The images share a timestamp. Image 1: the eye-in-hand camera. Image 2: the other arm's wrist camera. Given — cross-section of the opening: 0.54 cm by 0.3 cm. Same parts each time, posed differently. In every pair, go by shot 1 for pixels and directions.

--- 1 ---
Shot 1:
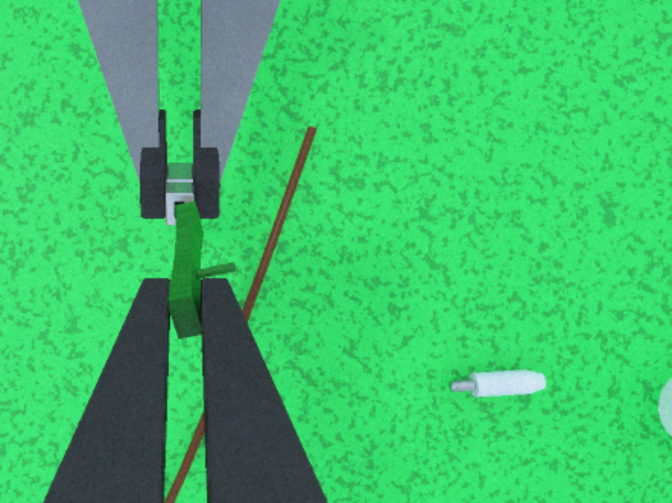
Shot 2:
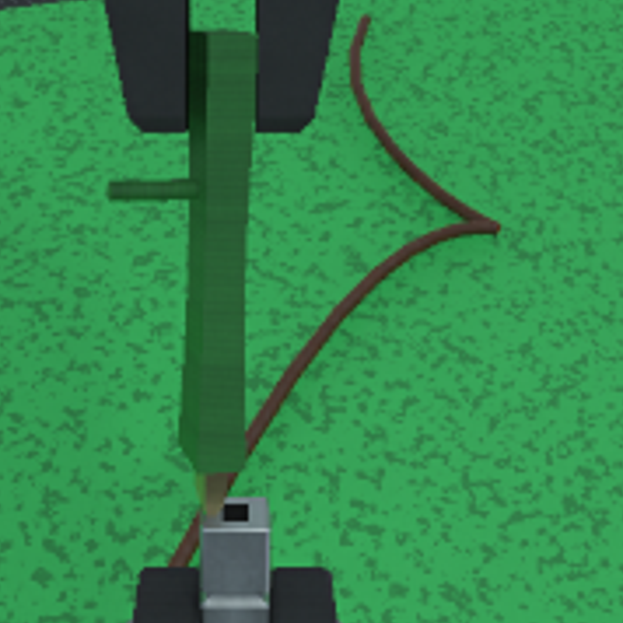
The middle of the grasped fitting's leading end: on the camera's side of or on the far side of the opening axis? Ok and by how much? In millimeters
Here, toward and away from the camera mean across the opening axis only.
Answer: camera's side, 0.6 mm
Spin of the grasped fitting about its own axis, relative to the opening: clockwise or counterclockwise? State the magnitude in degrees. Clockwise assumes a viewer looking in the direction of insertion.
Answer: counterclockwise, 15°
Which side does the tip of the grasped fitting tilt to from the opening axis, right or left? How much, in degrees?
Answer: right, 2°
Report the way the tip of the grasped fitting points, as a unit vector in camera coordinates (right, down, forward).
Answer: [0.03, -0.43, 0.90]
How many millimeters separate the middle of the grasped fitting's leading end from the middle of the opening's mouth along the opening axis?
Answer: 0.2 mm

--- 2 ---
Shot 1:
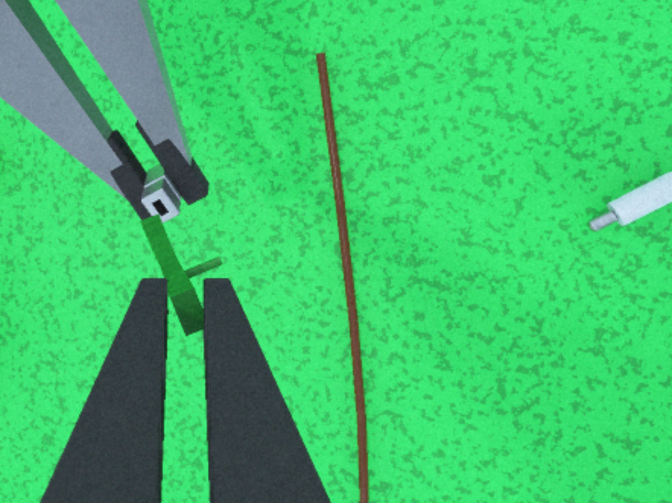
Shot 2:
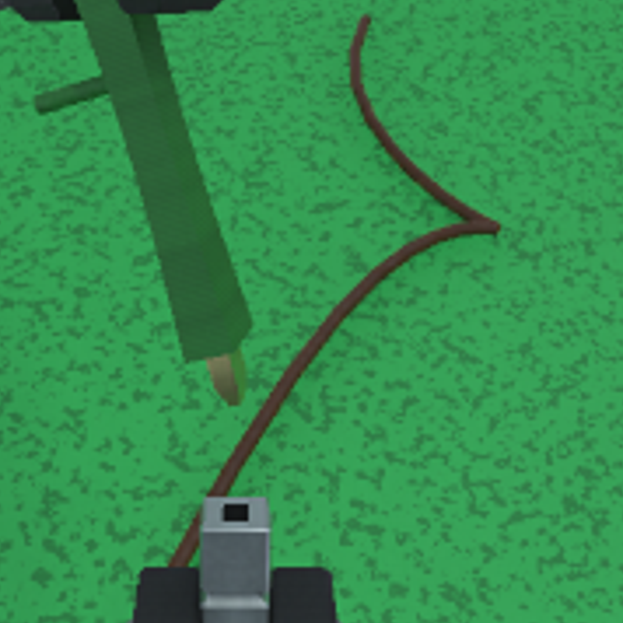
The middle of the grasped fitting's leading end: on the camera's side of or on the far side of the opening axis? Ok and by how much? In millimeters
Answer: camera's side, 1.7 mm
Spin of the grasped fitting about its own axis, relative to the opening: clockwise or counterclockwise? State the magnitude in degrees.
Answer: clockwise, 13°
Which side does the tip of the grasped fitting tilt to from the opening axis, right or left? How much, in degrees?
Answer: left, 12°
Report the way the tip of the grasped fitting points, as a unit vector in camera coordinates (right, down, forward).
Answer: [-0.20, -0.32, 0.93]
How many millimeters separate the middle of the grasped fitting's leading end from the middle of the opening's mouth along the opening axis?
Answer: 14.0 mm

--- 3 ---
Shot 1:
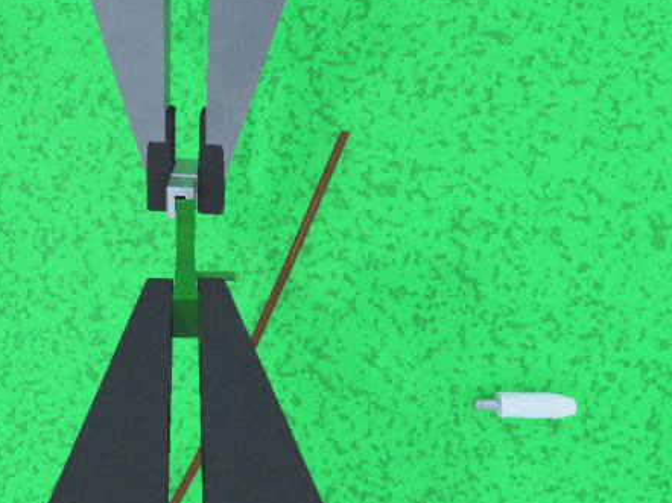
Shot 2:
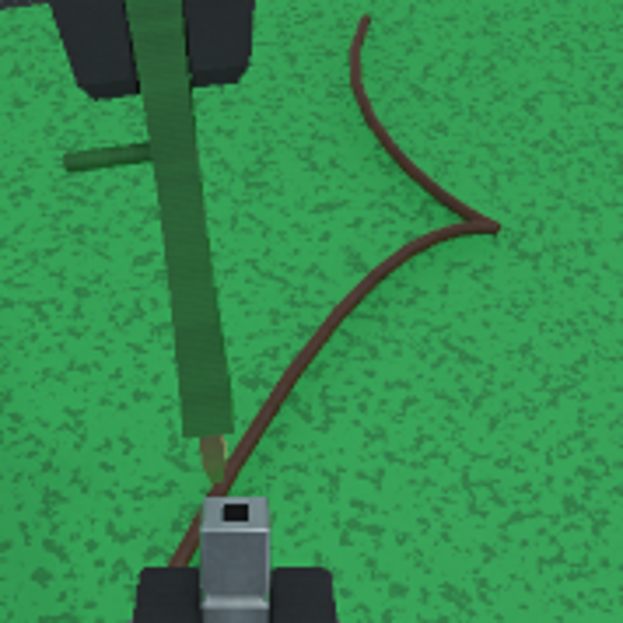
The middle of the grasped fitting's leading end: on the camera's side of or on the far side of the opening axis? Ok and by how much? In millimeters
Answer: camera's side, 2.8 mm
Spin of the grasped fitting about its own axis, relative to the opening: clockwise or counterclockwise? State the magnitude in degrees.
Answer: 0°
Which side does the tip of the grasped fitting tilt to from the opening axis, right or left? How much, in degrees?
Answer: left, 7°
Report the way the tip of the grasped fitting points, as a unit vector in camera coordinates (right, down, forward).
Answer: [0.00, -0.46, 0.89]
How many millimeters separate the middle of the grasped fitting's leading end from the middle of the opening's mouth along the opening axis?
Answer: 4.8 mm
